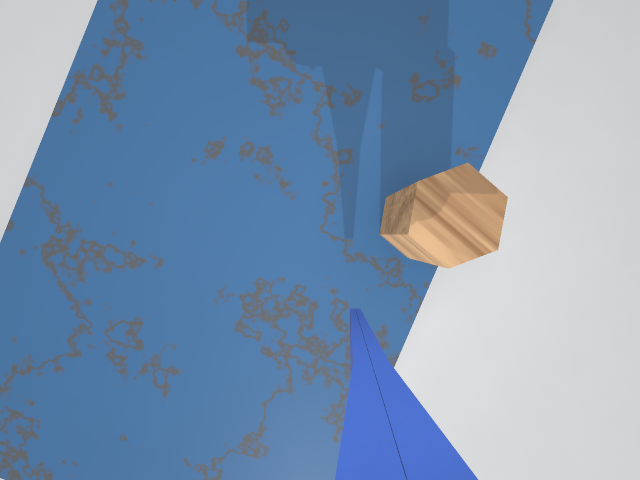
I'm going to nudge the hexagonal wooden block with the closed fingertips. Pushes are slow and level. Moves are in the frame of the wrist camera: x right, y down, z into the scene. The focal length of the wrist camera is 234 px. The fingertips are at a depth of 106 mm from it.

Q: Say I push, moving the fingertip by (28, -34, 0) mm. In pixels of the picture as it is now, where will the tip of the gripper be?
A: (415, 236)

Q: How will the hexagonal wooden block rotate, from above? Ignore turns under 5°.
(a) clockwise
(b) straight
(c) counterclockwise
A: b
